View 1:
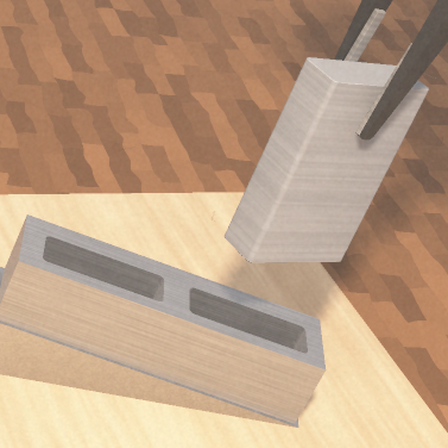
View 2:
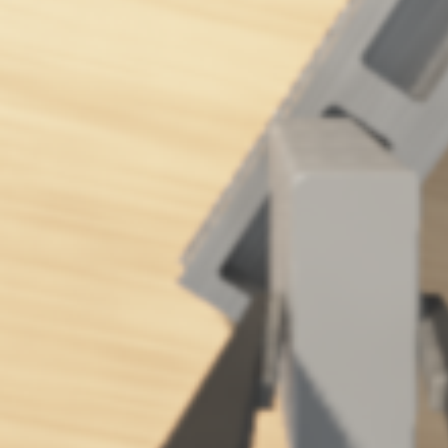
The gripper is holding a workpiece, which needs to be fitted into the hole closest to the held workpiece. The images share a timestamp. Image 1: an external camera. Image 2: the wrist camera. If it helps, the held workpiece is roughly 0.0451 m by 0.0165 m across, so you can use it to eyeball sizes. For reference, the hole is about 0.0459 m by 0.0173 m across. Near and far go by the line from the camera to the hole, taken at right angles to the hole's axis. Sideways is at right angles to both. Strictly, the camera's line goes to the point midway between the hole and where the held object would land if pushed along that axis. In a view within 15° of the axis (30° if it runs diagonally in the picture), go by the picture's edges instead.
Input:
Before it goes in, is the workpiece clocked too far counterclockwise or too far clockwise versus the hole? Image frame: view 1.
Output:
counterclockwise
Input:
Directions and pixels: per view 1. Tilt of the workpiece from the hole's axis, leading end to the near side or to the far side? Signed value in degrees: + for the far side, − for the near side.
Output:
-3
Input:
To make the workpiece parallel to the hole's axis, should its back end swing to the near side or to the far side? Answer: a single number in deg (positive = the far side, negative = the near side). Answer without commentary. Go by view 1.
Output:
-3
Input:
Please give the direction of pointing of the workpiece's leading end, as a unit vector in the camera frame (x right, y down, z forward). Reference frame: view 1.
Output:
[-0.32, 0.81, 0.48]
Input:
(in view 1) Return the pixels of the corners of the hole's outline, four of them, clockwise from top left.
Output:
(189, 286), (305, 327), (308, 354), (189, 312)
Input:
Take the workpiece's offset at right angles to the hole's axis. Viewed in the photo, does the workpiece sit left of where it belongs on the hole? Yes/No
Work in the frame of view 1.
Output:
Yes
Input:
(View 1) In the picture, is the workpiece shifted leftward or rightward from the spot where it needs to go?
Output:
It's shifted leftward.
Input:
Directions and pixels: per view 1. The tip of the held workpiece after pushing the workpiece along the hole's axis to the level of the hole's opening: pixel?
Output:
(246, 317)
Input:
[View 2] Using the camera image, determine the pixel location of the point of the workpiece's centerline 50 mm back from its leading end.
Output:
(339, 304)
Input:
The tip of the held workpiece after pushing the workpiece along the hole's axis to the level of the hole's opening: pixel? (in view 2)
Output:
(310, 210)
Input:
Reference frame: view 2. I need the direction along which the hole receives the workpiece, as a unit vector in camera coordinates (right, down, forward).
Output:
[-0.03, -0.23, 0.97]
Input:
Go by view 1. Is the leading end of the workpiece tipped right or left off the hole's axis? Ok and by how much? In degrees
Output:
right, 2°
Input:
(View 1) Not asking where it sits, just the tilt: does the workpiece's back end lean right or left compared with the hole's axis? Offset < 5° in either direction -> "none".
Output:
none
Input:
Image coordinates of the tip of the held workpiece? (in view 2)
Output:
(313, 236)
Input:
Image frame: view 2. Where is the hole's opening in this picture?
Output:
(304, 210)
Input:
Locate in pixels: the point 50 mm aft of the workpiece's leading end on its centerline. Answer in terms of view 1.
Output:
(342, 126)
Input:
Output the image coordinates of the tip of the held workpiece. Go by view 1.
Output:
(282, 249)
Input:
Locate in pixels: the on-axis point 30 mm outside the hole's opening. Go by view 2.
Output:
(306, 236)
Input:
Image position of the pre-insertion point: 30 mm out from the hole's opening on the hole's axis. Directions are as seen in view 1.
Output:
(283, 254)
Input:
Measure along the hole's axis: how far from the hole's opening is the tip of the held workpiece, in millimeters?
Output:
31.4 mm
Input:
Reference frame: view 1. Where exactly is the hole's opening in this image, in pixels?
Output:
(248, 320)
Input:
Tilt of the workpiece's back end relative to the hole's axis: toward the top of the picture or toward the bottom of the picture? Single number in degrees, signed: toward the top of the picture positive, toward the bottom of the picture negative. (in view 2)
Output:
-1
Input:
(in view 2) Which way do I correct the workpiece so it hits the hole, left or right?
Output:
left
